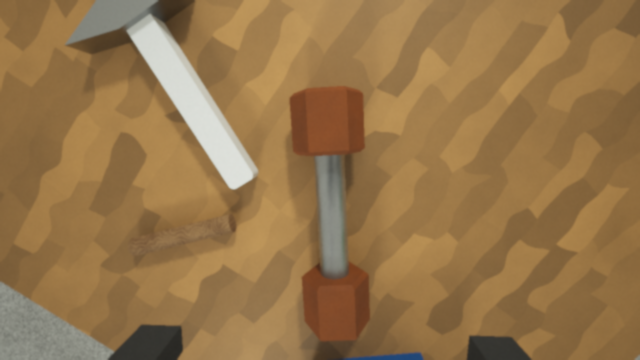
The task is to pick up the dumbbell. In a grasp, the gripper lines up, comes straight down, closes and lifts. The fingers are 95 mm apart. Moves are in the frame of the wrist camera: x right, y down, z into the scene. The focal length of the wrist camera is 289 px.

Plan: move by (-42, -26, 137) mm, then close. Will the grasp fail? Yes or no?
Yes

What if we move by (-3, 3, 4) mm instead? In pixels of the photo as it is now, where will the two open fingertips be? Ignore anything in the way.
(178, 340) and (451, 350)

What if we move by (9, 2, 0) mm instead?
(211, 341) and (495, 351)
